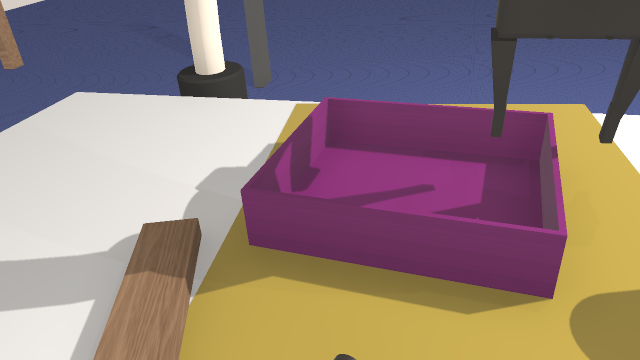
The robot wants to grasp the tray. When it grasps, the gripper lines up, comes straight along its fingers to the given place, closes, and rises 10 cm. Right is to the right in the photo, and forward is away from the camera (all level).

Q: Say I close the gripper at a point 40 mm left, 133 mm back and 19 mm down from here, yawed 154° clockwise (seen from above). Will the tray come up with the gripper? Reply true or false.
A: false
